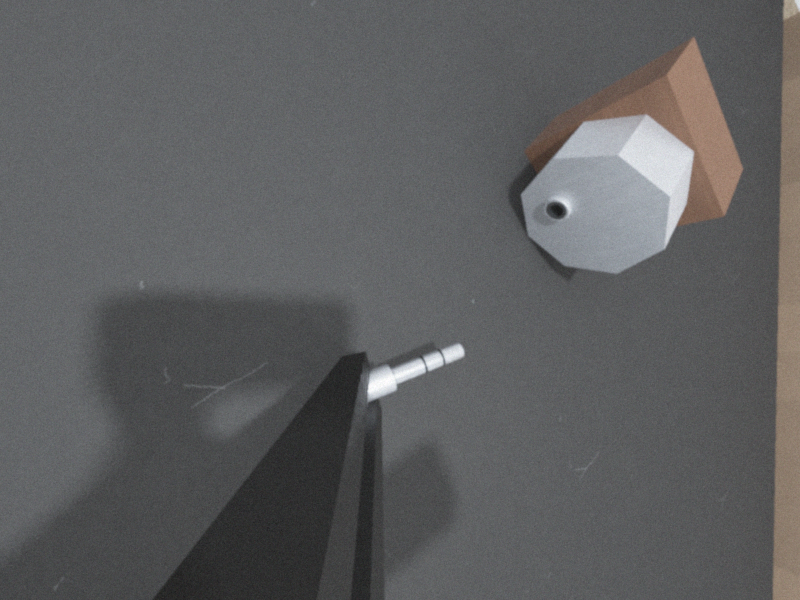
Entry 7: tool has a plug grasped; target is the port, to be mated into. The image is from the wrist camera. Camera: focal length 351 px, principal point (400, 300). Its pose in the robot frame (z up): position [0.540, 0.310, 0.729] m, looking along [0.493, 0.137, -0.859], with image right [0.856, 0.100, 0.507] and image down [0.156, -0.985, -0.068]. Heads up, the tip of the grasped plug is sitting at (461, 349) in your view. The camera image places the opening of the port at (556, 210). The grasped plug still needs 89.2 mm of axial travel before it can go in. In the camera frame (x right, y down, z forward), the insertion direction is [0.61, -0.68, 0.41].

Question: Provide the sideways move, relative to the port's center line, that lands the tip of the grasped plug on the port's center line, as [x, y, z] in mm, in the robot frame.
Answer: [-2.3, 1.9, -0.1]
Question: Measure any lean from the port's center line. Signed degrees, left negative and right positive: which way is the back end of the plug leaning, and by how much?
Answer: -28°
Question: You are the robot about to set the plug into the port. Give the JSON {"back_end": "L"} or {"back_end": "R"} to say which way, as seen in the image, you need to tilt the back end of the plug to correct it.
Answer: {"back_end": "R"}
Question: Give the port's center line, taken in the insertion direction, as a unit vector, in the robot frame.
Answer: [0.62, 0.78, 0.00]
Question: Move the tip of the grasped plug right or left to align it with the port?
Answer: Left
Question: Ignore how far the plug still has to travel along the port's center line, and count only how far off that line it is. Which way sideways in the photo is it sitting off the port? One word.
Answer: right
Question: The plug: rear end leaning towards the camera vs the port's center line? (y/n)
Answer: Yes
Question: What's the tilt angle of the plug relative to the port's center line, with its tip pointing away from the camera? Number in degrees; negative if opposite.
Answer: 4
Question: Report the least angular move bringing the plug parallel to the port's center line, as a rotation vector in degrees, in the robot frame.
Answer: [-9, 7, 26]
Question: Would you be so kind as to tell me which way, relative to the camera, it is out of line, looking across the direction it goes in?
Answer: Away from the camera
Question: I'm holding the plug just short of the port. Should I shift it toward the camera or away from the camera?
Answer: I should shift it toward the camera.
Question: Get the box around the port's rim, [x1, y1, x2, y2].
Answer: [549, 204, 563, 216]
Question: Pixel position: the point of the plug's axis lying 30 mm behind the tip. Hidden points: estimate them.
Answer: (390, 377)
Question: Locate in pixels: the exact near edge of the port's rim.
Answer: (559, 205)
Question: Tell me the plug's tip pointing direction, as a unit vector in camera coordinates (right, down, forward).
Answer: [0.90, -0.29, 0.32]
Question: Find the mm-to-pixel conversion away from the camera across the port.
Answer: 1.7
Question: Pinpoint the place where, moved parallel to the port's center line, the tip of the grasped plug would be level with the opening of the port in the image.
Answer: (559, 215)
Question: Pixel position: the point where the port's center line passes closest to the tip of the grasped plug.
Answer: (456, 343)
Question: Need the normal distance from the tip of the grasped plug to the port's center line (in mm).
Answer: 3 mm
